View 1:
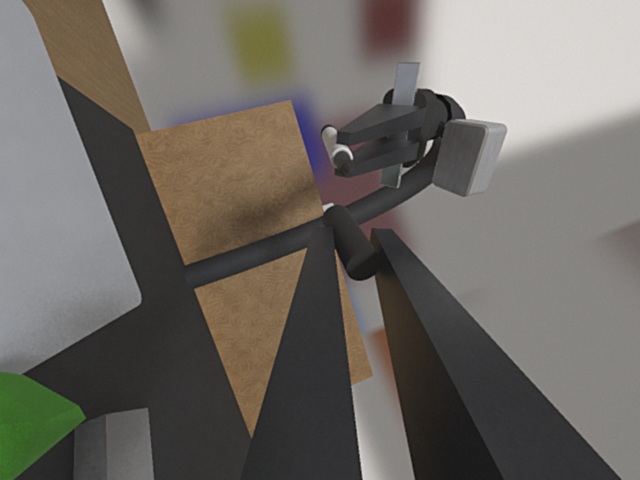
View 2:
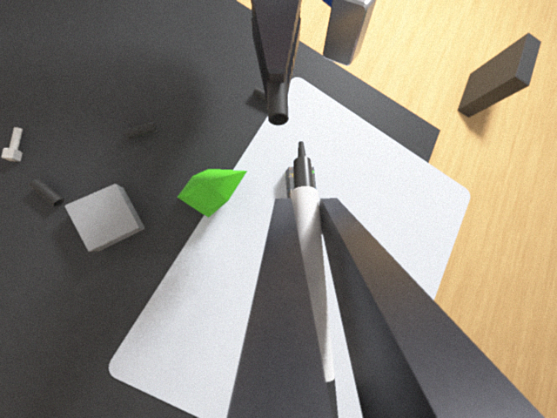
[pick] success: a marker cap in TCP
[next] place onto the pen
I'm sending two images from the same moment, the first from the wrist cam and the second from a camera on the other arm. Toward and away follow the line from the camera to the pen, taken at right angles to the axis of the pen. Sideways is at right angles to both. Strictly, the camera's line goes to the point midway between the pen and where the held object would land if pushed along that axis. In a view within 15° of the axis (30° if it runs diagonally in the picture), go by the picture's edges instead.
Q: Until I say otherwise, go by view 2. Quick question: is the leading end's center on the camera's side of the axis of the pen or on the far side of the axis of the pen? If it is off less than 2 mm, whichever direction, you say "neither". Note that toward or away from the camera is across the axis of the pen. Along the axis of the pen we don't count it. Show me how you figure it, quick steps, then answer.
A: View 2: leading end at [278, 119], pen at [300, 142]
View 1: leading end at [335, 217], pen at [349, 174]
Let g be the gap along the axis, d the offset away from view 2's camera, and s the offset to the right in view 2
s ≈ -11.2 mm
In view 2 it looks 13.4 mm out along the axis: 0.78 g - 0.63 d - 0.04 s = 13.4
In view 1 it looks -13.0 mm across the axis (right is positive): -0.82 d + 0.57 s = -13.0
Solving: g = 23.1 mm, d = 8.1 mm
Final answer: Far side
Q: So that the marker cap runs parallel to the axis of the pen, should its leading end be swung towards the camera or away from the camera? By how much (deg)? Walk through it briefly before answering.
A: Leading end at [278, 119]
20 mm back along its center line: [277, 89]
If it were straight, that would be at [278, 93]
The difference has a component of 4.4 px towards the camera
At about 1.47 px/mm, that's 4.4 / 1.47 = 3.0 mm
Its back end leans asin(3.0 / 20) = 9° that way, so its leading end points away from the camera
Final answer: 9° towards
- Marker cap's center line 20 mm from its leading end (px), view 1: [350, 243]
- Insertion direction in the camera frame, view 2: [0.01, 0.92, -0.40]
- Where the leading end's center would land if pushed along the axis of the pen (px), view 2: [278, 154]
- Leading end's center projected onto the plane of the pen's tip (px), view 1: [329, 195]
